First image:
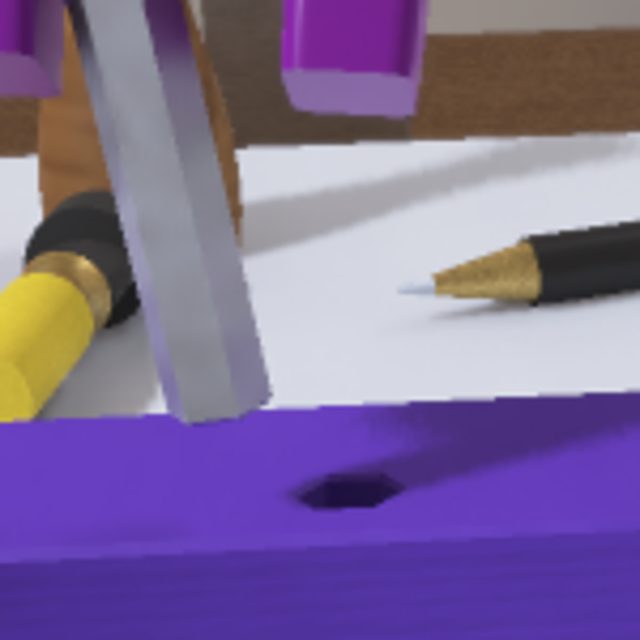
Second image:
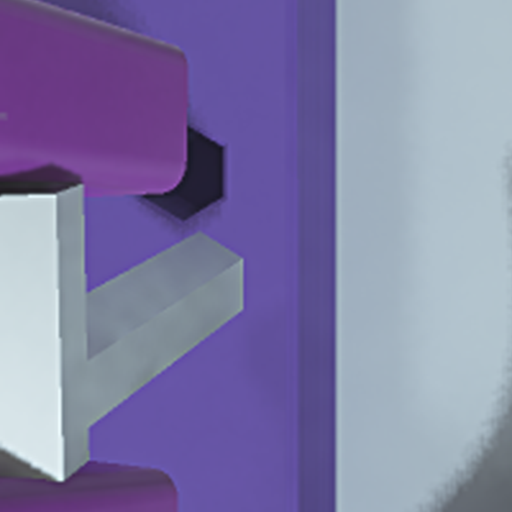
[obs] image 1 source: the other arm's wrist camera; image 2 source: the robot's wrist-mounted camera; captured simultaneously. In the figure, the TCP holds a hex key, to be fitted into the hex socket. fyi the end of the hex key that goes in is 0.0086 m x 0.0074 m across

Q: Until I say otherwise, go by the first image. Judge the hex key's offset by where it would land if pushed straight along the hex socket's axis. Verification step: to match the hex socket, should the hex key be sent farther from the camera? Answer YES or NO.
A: YES
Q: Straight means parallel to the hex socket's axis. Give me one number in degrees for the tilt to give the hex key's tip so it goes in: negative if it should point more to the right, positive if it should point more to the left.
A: +7°
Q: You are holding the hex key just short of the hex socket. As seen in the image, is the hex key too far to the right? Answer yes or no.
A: No
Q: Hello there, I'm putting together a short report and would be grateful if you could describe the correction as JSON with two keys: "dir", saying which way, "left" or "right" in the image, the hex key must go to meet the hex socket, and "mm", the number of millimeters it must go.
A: {"dir": "right", "mm": 10}
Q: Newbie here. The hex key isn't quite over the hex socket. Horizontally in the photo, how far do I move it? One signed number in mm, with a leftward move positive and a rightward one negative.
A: -10 mm
